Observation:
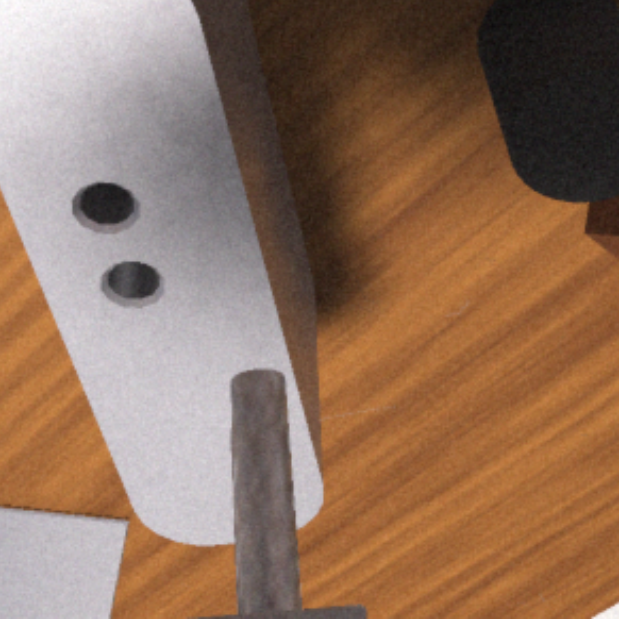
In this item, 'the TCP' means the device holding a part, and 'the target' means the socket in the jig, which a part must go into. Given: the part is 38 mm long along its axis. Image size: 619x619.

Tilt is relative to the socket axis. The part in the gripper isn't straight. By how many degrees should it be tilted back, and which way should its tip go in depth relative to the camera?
18°, tip away from the camera
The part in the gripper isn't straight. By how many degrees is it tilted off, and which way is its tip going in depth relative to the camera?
18°, tip toward the camera
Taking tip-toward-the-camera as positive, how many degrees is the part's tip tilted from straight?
18 degrees
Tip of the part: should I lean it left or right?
Right.
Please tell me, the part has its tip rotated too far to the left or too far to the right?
Too far to the left.
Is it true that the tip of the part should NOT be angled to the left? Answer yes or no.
yes
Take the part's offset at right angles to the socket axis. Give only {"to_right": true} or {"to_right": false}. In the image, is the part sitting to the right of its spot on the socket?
{"to_right": true}
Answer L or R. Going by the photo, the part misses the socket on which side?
R
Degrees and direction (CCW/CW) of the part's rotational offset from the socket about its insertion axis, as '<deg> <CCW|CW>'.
12 CW
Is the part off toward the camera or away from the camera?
toward the camera
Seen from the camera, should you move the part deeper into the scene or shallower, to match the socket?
Deeper
